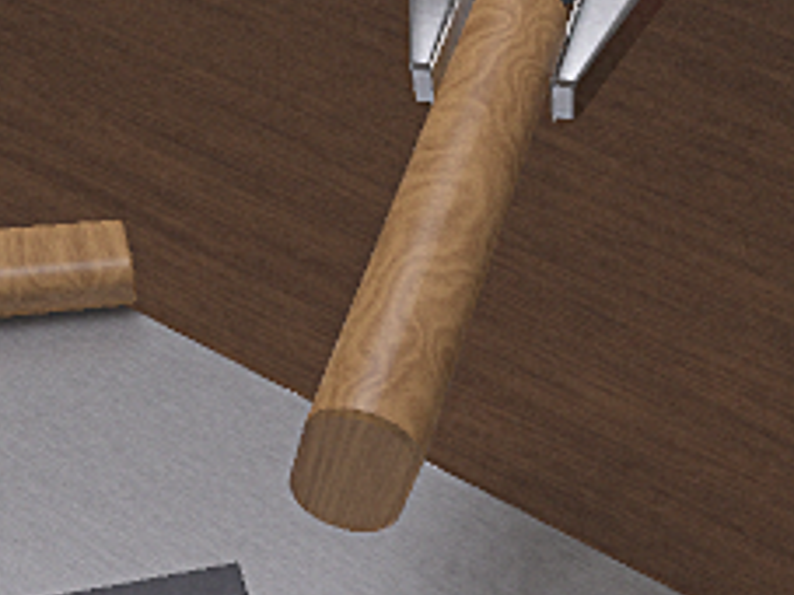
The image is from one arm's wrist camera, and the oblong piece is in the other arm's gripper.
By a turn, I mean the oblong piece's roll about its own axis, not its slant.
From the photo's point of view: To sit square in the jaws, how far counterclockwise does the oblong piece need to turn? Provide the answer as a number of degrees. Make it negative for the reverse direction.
20
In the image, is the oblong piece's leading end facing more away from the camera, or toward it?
Toward
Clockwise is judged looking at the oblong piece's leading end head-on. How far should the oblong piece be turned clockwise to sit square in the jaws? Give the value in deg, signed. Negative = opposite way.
-20
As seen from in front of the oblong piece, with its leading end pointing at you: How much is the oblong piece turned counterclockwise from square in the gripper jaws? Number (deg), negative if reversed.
-20
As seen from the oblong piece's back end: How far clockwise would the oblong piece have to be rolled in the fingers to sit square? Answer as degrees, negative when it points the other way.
20
